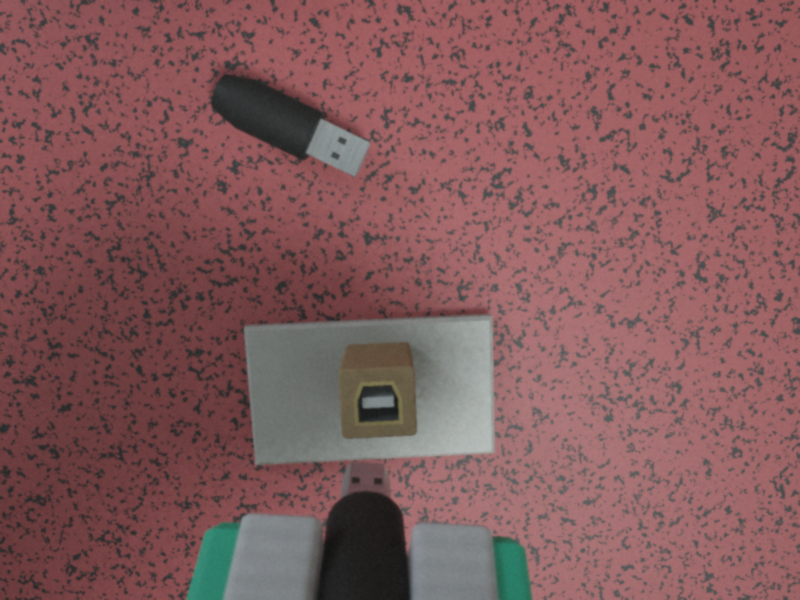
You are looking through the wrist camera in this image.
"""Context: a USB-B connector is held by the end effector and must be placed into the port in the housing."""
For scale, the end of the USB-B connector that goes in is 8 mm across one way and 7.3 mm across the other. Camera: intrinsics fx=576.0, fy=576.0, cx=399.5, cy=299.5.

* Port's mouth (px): (378, 403)
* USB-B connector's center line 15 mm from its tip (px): (364, 539)
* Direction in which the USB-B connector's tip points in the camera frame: [-0.05, -0.25, 0.97]
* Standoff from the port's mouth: 2.2 cm
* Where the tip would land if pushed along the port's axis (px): (368, 430)
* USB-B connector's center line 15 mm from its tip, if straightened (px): (363, 530)
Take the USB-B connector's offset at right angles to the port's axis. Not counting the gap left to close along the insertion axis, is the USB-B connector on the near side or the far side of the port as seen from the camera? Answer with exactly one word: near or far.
far
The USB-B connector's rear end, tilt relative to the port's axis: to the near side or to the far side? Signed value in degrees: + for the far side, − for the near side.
5
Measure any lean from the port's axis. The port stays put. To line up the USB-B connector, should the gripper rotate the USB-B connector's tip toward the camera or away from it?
Rotate the tip 5° away from the camera.
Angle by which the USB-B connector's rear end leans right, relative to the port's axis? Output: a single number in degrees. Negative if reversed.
1
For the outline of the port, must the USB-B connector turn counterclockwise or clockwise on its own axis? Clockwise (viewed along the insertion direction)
Counterclockwise
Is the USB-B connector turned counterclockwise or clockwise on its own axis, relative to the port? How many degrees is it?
6 degrees clockwise
